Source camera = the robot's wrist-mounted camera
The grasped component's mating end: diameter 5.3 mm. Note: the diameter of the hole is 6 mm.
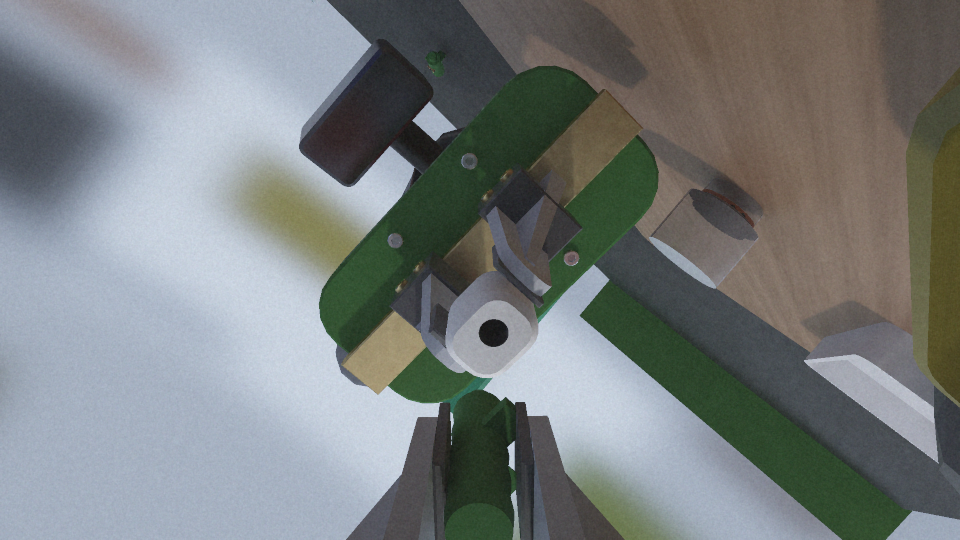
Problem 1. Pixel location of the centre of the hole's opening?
(493, 333)

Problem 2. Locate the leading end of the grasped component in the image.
(479, 401)

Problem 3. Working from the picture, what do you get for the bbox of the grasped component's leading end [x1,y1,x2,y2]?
[465, 388, 493, 414]

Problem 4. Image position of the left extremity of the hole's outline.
(479, 333)

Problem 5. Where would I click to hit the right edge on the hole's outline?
(508, 332)

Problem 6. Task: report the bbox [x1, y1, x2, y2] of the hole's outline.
[479, 319, 508, 346]

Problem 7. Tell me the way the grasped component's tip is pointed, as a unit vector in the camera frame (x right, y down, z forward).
[0.00, -0.22, 0.97]

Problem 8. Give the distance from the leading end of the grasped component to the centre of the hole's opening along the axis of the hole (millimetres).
13.8 mm

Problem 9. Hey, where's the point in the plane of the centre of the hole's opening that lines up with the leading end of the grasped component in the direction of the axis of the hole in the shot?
(479, 370)

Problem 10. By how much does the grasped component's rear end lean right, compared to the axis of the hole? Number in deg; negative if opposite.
0.0

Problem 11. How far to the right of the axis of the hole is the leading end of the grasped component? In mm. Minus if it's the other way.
-3.2

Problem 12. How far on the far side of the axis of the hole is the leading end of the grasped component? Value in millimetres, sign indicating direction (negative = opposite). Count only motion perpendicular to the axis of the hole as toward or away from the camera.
+8.2

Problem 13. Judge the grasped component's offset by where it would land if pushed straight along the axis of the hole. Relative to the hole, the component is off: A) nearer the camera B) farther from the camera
B

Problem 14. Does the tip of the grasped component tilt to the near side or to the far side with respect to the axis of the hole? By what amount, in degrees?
Far side, 3.1 deg

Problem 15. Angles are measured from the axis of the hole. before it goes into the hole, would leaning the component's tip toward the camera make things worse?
no
